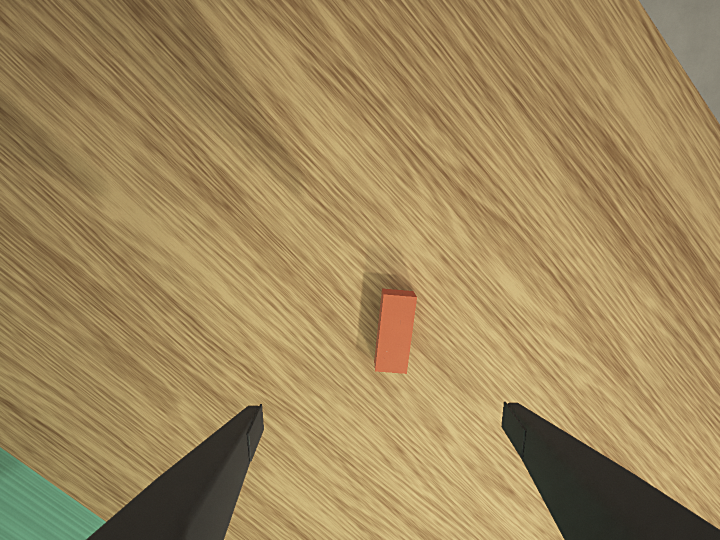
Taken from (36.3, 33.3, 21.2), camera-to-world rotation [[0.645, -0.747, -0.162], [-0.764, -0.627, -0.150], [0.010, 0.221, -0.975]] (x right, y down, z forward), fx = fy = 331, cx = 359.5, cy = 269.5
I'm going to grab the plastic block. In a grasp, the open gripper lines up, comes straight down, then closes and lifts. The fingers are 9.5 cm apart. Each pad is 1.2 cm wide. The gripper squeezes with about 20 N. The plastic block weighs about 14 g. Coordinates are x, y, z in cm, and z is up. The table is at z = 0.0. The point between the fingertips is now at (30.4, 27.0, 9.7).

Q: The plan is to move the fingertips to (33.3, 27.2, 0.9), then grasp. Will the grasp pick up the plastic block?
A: Yes

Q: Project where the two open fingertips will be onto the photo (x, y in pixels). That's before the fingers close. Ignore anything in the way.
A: (324, 294) and (472, 293)
